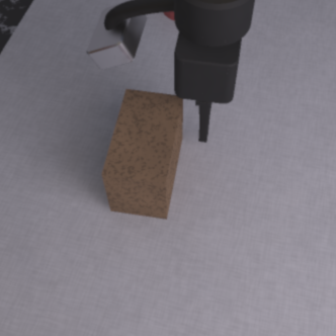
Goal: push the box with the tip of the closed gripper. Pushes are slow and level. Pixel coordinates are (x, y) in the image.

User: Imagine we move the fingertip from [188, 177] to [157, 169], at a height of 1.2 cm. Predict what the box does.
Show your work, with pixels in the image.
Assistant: In the image, it goes mostly left.
The center of mass is at [146, 154]. Projected to the push's height, it's at [147, 167].
The push's line passes through the center of mass.
Pushing left, through the center of mass, slides it with almost no turn.
Answer: It slides along with almost no turn.
